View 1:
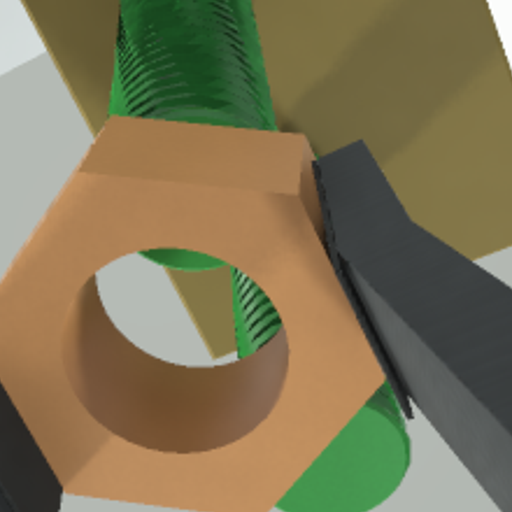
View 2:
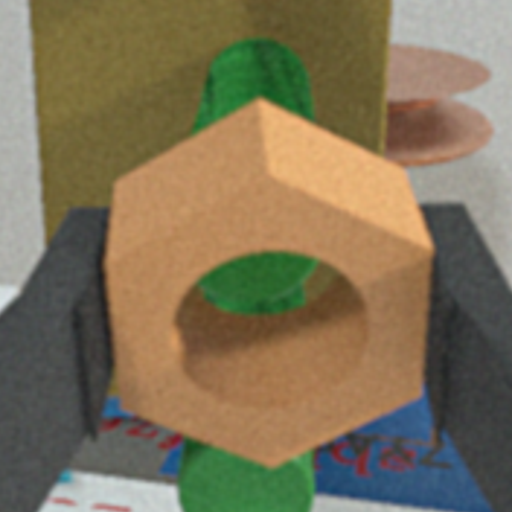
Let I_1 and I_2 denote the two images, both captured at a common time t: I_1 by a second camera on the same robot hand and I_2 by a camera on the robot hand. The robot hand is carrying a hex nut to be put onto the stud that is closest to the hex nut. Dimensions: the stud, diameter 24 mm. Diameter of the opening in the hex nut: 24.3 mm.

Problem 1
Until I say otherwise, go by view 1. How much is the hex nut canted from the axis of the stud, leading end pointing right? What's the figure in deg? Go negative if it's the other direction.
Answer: 7

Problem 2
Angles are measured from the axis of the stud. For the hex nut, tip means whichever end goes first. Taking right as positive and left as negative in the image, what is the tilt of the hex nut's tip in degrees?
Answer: 7°

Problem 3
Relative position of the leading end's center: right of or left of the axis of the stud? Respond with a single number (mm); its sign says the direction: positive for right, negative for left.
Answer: 0

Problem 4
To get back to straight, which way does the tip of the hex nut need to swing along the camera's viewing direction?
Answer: Toward the camera

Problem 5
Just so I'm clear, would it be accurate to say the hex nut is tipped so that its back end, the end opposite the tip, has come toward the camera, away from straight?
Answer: Yes

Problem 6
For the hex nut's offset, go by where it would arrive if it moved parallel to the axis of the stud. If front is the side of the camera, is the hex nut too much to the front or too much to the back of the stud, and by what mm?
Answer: Too much to the back, 5 mm.

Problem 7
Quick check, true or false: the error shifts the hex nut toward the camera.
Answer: False
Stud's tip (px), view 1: [194, 195]
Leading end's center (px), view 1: [195, 277]
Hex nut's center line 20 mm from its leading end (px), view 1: [174, 352]
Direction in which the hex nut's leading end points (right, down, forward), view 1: [0.14, -0.39, 0.91]
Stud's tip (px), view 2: [248, 236]
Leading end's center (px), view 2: [261, 244]
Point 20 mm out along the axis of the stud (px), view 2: [245, 293]
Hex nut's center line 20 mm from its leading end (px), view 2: [270, 331]
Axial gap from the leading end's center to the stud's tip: 13 mm
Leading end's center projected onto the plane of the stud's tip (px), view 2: [262, 211]
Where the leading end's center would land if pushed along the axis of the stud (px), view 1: [192, 226]
